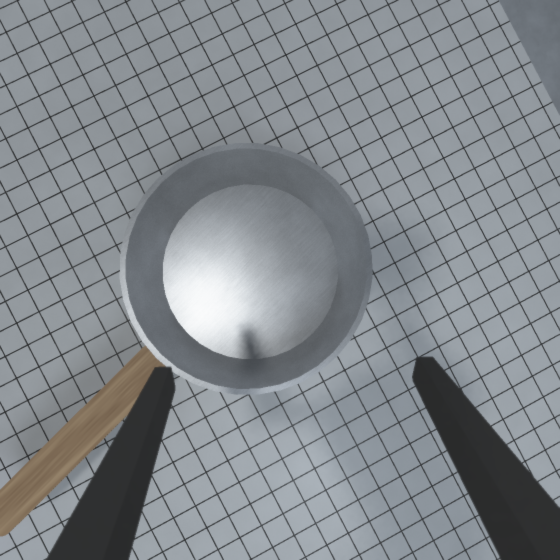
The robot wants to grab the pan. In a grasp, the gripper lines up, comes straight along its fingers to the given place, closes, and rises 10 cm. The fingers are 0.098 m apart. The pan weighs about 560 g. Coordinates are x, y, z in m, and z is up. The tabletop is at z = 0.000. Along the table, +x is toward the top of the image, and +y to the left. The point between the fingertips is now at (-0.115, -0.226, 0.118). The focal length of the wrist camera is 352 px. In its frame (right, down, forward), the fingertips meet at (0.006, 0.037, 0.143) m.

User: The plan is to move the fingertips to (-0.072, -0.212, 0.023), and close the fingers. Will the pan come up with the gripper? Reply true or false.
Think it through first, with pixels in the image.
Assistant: Open fingertips: (191, 278) and (336, 273)
Their height above the table: 0.023 m
Way in: a finger hits the pan at (358, 308).
Answer: false

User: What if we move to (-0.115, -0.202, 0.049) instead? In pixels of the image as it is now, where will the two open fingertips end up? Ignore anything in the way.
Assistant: (163, 347) and (327, 342)

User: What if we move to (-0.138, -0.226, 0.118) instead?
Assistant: (173, 433) and (414, 422)

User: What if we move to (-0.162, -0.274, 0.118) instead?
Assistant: (291, 492) and (528, 480)

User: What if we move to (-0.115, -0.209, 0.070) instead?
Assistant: (166, 354) and (346, 347)
